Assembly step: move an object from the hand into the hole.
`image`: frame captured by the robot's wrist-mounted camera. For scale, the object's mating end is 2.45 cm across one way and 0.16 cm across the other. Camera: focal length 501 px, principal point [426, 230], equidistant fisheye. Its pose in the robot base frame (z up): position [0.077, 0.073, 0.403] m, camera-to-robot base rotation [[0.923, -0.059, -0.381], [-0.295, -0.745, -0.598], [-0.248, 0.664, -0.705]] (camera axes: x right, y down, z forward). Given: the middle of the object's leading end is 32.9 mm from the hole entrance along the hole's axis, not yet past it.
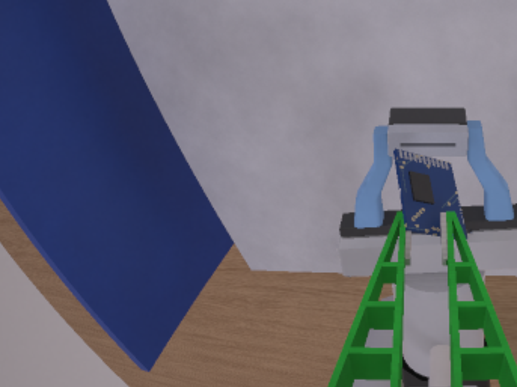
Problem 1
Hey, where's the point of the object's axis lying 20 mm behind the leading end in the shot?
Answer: [431, 201]
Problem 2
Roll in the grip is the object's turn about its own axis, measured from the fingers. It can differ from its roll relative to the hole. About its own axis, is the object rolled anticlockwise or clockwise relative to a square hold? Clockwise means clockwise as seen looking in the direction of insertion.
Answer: Clockwise
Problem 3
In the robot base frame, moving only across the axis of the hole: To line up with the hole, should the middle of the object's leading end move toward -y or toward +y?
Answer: -y
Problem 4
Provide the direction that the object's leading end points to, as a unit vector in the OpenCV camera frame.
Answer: [-0.15, -0.86, 0.48]
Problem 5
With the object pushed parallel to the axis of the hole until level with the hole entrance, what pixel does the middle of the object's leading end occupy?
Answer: [423, 112]
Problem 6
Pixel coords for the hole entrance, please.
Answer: [427, 144]
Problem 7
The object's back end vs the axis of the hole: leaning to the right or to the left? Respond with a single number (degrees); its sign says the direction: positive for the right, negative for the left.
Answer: 9
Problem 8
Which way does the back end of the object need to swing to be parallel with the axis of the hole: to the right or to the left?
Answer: Left
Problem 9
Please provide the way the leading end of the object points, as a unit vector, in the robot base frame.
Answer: [-0.27, 0.40, -0.87]
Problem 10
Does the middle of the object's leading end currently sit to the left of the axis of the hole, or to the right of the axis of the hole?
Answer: Left
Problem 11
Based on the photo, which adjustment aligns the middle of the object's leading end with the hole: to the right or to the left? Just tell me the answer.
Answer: Right
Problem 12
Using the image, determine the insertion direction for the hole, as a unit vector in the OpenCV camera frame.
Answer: [0.00, -0.69, 0.73]
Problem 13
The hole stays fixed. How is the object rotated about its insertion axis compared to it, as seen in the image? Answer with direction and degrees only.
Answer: clockwise 30 degrees
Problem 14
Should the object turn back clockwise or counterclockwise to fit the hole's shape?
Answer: counterclockwise
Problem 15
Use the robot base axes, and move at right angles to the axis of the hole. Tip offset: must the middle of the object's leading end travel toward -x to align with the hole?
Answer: Yes
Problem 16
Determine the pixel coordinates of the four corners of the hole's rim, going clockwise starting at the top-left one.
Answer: [399, 143], [455, 143], [455, 146], [400, 146]
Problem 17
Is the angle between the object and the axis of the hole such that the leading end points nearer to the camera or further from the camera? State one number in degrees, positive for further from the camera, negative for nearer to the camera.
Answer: -17
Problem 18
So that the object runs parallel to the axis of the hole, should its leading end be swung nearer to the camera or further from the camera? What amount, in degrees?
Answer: 17° further
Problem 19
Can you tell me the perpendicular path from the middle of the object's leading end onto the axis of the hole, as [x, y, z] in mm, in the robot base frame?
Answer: [-3.2, -16.4, -0.5]
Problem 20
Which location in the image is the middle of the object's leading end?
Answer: [422, 156]
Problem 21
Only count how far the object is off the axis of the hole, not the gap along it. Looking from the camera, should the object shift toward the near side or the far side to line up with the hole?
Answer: Far side
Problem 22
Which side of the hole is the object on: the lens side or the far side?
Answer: the lens side
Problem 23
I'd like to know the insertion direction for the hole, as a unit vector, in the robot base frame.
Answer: [-0.24, 0.08, -0.97]
